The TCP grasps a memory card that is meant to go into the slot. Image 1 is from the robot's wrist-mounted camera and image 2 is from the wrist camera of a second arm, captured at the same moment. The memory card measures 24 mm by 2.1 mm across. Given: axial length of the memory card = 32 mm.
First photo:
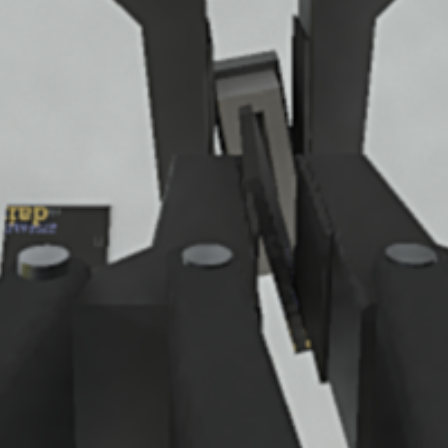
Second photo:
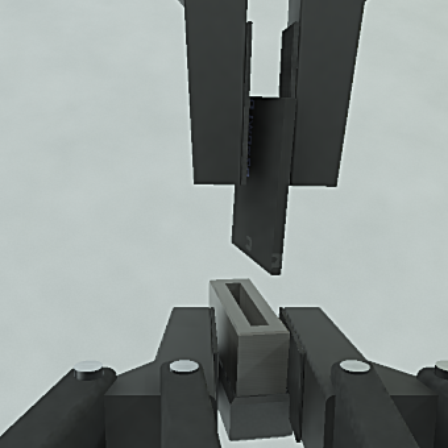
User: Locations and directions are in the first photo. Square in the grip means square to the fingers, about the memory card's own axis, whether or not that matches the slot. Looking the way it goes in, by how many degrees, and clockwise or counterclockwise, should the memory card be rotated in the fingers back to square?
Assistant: It should be rotated 16.2° clockwise back to square.
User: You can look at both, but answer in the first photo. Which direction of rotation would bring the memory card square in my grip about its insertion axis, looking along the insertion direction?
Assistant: Clockwise
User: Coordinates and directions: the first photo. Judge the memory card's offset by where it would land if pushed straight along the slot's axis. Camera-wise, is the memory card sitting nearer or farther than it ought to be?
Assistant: nearer
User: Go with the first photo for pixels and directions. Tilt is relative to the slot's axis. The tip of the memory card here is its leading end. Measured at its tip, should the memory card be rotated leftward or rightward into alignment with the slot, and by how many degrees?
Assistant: Leftward, 1.9°
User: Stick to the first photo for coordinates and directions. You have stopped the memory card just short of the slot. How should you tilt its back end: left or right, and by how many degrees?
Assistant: Right, 1.9°
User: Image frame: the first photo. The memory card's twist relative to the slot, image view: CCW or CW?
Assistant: CCW
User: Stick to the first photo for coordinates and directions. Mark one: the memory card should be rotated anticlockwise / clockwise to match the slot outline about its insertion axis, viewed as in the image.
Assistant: clockwise
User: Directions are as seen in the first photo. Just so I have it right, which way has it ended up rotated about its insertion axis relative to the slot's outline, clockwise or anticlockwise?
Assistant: Anticlockwise
